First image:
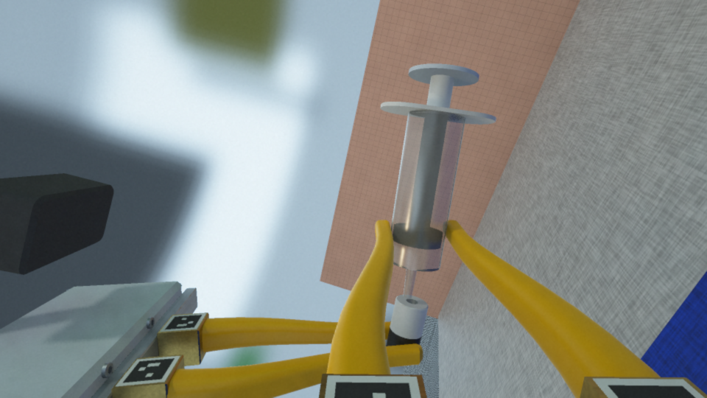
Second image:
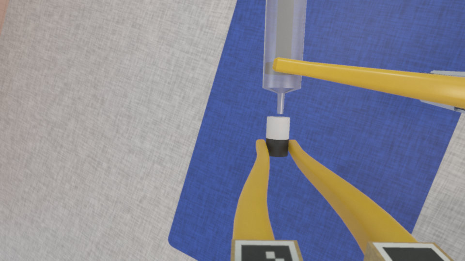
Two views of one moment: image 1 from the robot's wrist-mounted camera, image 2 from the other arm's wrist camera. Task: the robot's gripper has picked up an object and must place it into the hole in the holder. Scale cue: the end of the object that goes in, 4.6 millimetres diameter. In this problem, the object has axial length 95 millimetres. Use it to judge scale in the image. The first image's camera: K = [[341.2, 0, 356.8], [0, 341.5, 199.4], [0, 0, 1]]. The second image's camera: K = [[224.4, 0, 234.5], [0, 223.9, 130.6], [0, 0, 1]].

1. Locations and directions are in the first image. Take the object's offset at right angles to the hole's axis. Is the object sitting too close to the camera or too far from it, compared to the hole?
Too close
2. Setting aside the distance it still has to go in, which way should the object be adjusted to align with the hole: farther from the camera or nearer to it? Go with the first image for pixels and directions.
Farther
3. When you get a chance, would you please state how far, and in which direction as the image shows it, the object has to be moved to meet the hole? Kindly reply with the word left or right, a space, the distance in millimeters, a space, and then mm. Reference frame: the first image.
right 2.5 mm
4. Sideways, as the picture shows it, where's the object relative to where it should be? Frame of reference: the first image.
Too far left
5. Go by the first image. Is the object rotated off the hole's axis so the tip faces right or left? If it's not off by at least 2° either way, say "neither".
Right
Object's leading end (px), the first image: (407, 296)
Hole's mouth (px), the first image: (412, 301)
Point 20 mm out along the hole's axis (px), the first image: (421, 258)
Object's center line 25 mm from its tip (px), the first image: (416, 241)
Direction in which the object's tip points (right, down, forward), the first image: [-0.13, 0.98, 0.13]
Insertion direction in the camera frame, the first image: [-0.18, 0.98, 0.13]
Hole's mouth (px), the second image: (278, 116)
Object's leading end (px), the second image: (280, 113)
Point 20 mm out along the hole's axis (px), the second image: (280, 85)
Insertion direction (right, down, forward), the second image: [-0.03, 0.99, 0.12]
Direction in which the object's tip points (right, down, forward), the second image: [-0.02, 0.99, 0.16]
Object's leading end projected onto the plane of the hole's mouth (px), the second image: (279, 117)
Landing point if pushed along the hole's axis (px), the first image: (406, 301)
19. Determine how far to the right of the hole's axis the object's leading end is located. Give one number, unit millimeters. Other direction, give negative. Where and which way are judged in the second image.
+0.9
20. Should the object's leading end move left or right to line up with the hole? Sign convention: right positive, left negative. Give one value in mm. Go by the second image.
-0.9
